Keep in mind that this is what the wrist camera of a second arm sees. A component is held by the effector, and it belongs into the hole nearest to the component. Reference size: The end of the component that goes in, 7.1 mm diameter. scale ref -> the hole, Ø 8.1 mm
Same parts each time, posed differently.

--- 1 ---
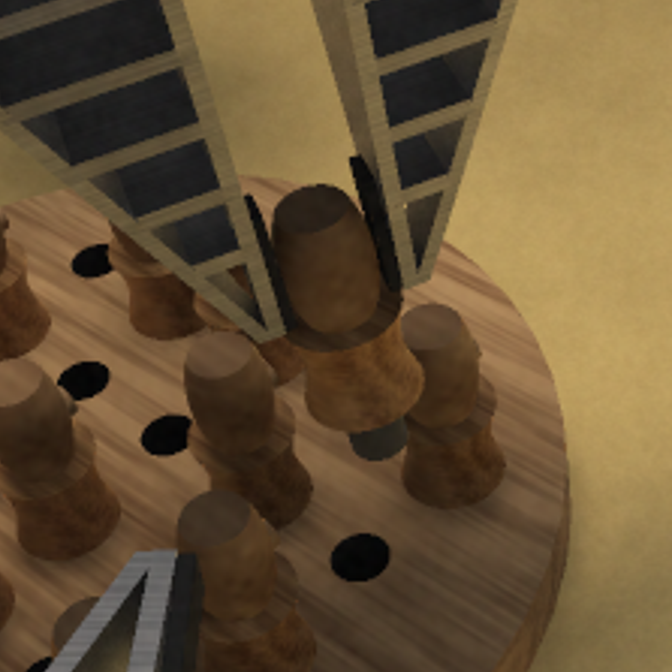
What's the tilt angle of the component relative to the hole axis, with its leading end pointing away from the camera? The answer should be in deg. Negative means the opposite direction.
-2.6

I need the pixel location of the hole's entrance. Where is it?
(360, 557)

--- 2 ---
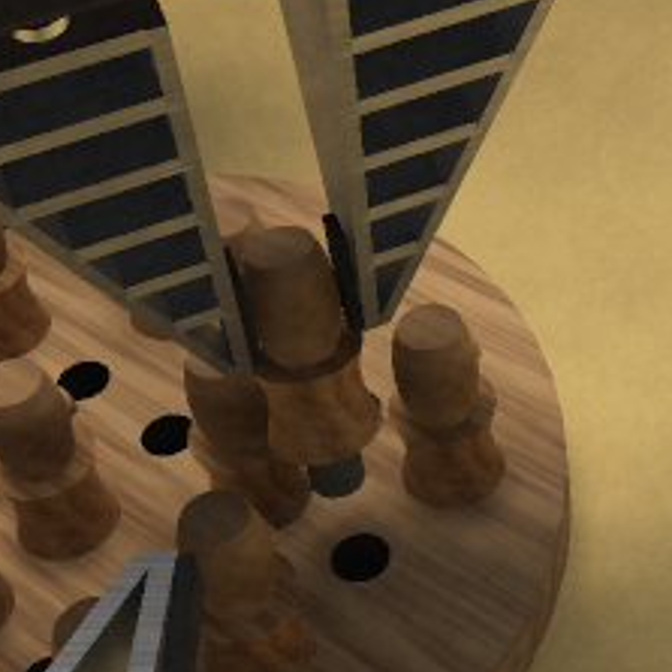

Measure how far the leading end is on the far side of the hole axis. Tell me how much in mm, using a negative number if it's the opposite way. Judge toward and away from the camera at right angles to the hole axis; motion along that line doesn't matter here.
3.1

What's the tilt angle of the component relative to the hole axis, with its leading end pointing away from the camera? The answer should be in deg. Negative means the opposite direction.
-7.1

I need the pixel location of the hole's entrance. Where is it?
(360, 557)

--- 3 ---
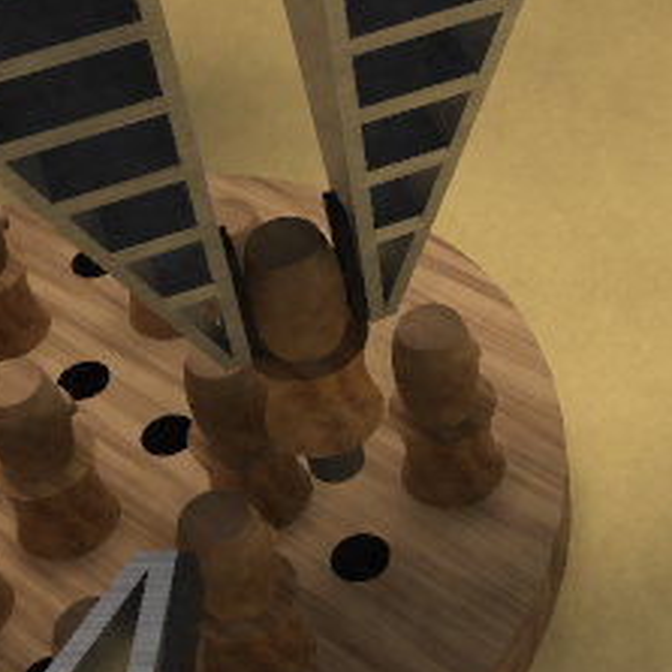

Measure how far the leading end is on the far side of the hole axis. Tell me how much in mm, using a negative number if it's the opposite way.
0.0

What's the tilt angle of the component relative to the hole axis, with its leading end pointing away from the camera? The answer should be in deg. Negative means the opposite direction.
0.0

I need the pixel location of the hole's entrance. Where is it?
(360, 557)
